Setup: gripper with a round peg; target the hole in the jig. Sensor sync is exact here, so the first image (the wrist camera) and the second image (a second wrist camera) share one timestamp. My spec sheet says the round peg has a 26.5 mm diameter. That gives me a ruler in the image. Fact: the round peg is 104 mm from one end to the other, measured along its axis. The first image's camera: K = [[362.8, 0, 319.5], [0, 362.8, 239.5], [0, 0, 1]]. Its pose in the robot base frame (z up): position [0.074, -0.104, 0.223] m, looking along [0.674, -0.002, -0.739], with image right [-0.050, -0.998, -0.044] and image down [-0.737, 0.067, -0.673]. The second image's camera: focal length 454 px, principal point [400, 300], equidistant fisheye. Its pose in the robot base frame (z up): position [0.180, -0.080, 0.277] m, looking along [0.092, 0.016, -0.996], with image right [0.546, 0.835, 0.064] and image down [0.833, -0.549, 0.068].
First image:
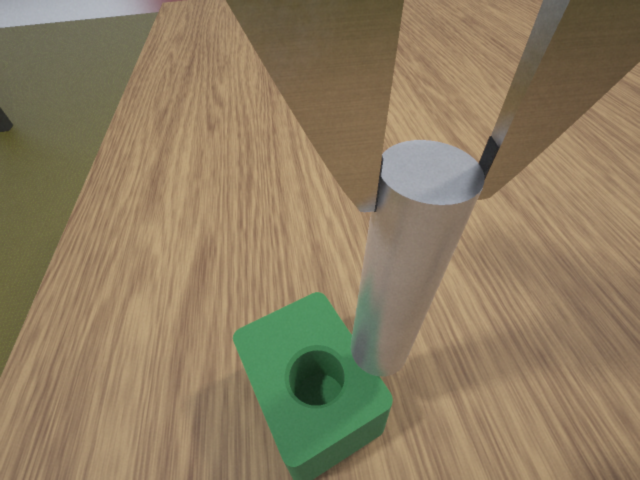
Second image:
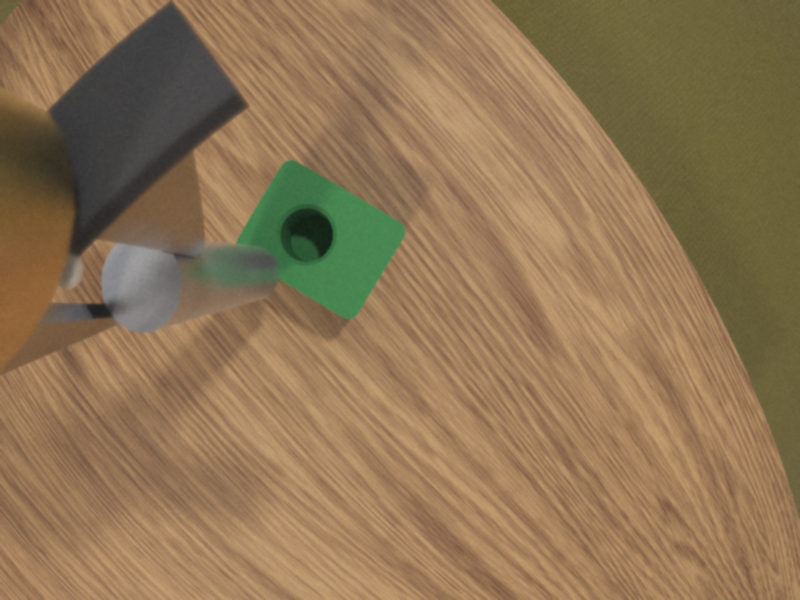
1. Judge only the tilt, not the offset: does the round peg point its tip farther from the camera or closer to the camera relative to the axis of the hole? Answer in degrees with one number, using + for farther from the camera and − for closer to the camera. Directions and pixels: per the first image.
0.6
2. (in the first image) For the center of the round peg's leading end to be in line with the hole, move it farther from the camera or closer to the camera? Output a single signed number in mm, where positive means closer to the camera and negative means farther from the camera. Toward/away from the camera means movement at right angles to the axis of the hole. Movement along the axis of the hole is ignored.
7.1
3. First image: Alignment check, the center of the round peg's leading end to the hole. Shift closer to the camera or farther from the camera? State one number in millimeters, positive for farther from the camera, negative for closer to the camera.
-7.1
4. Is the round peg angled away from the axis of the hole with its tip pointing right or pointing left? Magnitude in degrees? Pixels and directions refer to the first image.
Left, 2.9 deg
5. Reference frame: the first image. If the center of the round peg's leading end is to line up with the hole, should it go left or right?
Left
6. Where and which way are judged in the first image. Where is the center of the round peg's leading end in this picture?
[378, 348]
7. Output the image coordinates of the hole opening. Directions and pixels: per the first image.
[316, 374]
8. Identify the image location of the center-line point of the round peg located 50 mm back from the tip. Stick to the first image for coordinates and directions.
[396, 288]
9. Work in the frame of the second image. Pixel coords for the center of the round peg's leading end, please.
[252, 273]
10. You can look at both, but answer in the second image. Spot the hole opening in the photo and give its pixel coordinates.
[305, 234]
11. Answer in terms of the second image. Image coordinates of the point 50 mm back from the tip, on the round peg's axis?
[213, 276]
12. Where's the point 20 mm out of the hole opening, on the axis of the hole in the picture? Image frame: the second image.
[299, 231]
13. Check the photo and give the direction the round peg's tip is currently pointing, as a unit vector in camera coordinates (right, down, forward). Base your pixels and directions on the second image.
[-0.01, -0.08, 1.00]
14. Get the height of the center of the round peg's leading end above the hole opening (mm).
17.8 mm
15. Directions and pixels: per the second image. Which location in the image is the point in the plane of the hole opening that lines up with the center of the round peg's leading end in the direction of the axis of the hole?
[261, 272]
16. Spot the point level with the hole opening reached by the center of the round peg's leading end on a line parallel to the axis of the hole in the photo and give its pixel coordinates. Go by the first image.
[376, 364]
